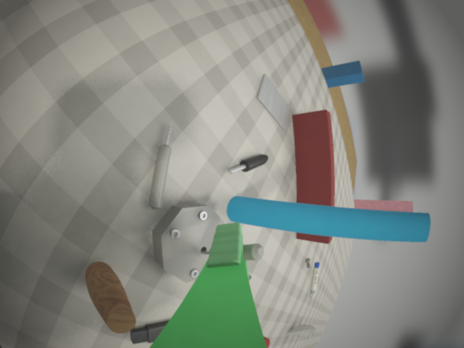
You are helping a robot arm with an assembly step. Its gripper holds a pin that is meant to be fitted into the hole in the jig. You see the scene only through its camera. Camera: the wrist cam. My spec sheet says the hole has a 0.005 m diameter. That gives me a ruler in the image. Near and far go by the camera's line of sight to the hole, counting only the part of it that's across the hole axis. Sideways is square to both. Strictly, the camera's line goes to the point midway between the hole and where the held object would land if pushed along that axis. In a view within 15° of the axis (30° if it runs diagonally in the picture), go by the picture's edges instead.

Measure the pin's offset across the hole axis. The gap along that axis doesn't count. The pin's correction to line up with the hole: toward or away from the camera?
Away
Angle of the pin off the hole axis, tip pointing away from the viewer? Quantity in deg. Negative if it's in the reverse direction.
+15
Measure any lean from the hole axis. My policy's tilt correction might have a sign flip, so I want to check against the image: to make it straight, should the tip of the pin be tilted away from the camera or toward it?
The tip should be tilted toward the camera.
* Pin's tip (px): [200, 252]
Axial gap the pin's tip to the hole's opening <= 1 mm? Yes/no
Yes
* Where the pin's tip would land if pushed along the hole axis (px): [200, 252]
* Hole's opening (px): [203, 250]
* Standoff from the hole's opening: 0 mm
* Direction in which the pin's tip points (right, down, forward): [-0.62, 0.32, 0.72]
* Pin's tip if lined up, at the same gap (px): [203, 250]
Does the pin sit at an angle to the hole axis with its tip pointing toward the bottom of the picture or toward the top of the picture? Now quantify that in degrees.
Down, 12°
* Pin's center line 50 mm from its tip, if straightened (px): [262, 278]
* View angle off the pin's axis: 29°
